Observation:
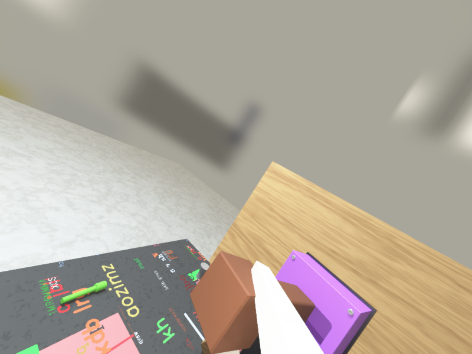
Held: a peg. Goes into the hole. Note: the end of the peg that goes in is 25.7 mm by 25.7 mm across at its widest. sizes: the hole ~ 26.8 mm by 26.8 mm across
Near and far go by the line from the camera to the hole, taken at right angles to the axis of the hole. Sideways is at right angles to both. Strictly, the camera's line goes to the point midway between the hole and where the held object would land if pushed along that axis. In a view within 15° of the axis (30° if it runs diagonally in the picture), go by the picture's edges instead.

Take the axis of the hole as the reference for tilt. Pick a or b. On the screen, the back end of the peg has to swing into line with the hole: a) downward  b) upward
a
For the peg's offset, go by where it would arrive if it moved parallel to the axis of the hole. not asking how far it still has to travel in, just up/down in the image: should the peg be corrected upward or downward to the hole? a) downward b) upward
a
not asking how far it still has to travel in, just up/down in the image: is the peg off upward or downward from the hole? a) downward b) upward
b
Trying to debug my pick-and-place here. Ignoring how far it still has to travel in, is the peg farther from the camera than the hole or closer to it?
Farther
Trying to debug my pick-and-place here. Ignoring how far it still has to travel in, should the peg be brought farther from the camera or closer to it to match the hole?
Closer
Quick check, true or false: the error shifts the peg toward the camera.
False
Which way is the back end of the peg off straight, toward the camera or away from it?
Toward the camera, by 5°.
